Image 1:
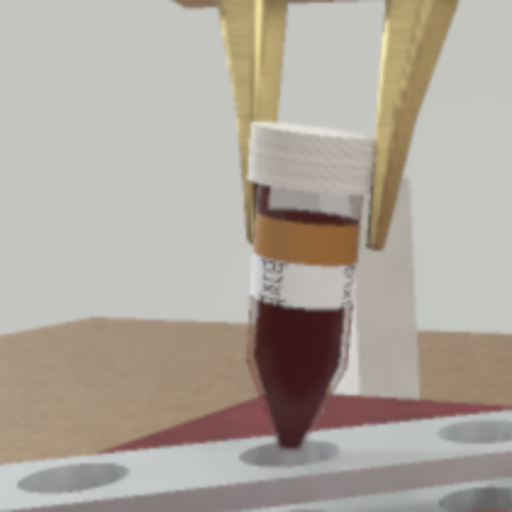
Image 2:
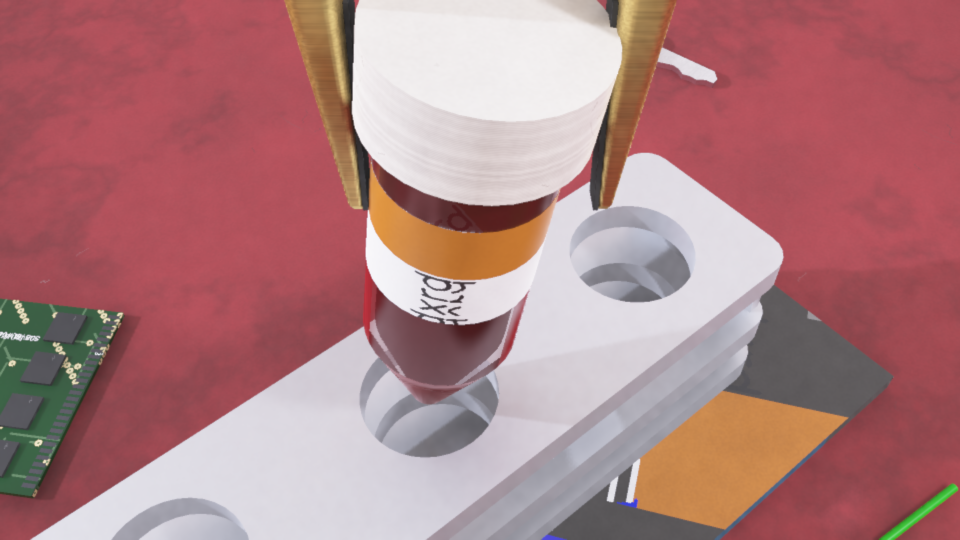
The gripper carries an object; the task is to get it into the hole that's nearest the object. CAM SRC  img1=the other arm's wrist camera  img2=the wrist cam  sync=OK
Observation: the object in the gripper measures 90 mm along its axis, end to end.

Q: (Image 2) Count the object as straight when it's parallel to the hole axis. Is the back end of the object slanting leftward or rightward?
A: It slants rightward.
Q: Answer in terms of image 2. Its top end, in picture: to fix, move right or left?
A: left
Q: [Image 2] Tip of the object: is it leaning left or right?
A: Left.
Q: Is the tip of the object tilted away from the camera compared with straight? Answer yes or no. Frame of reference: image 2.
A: yes
